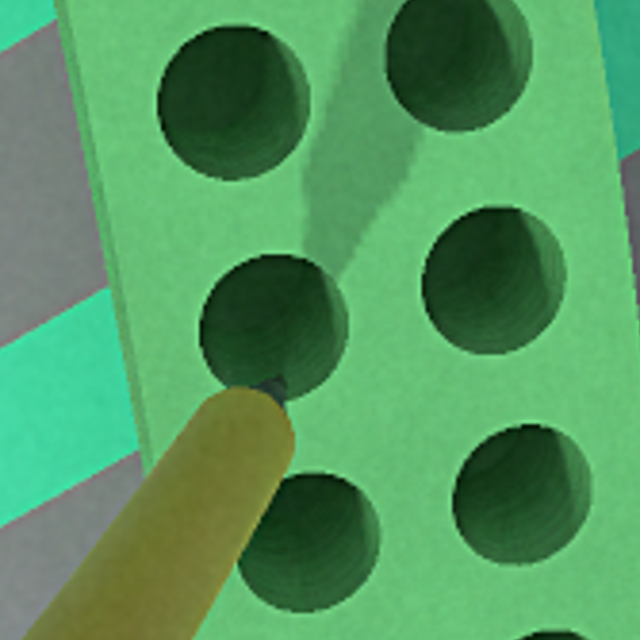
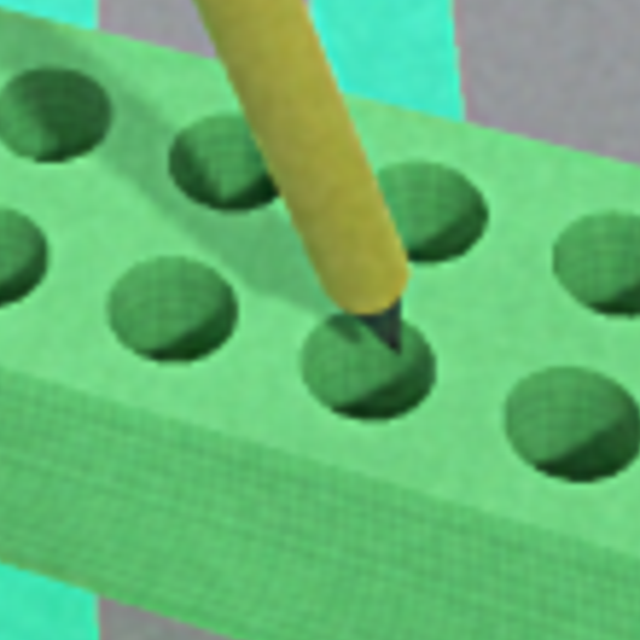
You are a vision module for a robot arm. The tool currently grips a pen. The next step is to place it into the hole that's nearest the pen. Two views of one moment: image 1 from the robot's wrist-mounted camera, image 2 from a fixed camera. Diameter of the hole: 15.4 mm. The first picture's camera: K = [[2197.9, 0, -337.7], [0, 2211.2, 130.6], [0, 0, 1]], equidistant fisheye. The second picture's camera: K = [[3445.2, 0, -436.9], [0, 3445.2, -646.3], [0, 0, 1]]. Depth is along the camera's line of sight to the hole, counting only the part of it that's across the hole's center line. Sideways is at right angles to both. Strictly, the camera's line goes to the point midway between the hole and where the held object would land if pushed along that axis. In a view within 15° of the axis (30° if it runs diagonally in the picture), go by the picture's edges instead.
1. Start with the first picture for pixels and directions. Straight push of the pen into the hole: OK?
Not yet. Tilt the pen's rear end 15° right and 10° away from the camera, pivoting on its leading end. Move the pen 2.0 mm right and 3.2 mm toward the camera. Then slide it straight in.
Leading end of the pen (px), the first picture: (279, 380)
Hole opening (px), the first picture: (274, 329)
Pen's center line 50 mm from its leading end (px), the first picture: (177, 539)
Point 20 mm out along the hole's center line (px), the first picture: (306, 384)
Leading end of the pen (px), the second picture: (397, 349)
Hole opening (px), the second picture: (367, 364)
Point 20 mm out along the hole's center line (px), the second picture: (365, 252)
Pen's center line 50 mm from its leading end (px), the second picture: (316, 160)
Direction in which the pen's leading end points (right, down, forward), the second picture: [0.34, 0.60, 0.73]
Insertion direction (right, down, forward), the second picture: [0.15, 0.80, 0.59]
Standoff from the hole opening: 5.5 mm
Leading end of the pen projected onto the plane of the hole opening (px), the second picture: (397, 379)
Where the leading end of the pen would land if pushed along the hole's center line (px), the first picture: (271, 365)
